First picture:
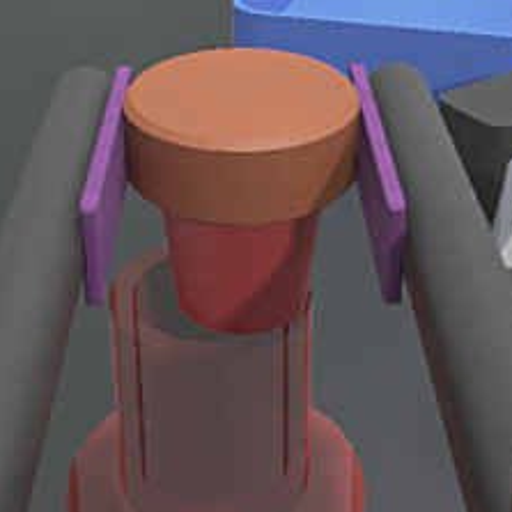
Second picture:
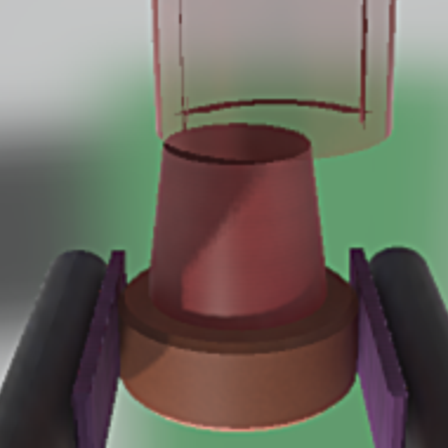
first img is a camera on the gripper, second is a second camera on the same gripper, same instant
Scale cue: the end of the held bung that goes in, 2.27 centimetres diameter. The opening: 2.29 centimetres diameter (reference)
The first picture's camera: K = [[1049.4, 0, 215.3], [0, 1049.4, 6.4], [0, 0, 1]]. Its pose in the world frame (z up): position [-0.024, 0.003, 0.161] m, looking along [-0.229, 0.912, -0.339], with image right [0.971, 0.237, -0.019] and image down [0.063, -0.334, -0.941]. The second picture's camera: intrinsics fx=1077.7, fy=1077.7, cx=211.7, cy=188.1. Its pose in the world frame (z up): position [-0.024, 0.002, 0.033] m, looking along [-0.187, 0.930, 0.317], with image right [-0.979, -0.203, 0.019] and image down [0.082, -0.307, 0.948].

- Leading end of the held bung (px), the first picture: [242, 294]
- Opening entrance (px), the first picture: [210, 291]
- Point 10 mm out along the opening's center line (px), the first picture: [209, 232]
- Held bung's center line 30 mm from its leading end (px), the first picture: [240, 104]
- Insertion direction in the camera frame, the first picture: [0.02, 0.94, 0.34]
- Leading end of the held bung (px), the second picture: [237, 142]
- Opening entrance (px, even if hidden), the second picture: [273, 126]
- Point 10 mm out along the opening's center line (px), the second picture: [273, 201]
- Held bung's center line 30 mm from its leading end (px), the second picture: [238, 357]
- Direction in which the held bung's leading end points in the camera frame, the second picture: [-0.01, -0.95, -0.32]
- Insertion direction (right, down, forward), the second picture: [-0.02, -0.95, -0.32]
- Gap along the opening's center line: 1.3 mm
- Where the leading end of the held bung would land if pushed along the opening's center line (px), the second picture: [236, 132]
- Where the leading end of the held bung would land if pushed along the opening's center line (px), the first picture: [242, 302]
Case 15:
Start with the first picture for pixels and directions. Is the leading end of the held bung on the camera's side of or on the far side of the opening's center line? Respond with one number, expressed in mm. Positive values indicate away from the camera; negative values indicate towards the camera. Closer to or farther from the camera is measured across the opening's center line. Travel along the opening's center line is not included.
-2.6
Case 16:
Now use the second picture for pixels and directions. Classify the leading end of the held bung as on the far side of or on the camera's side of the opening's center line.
Camera's side
